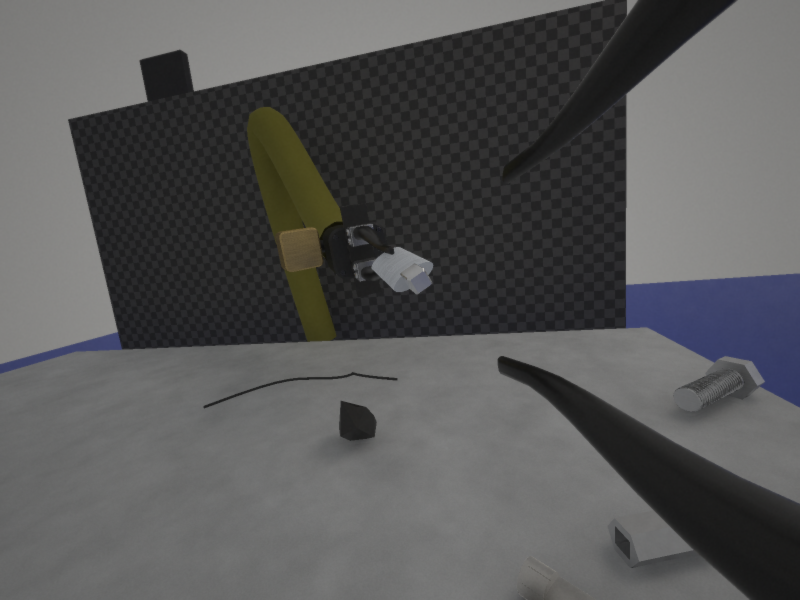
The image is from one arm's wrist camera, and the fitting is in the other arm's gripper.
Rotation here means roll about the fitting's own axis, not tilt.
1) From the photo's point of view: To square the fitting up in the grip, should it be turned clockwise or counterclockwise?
clockwise
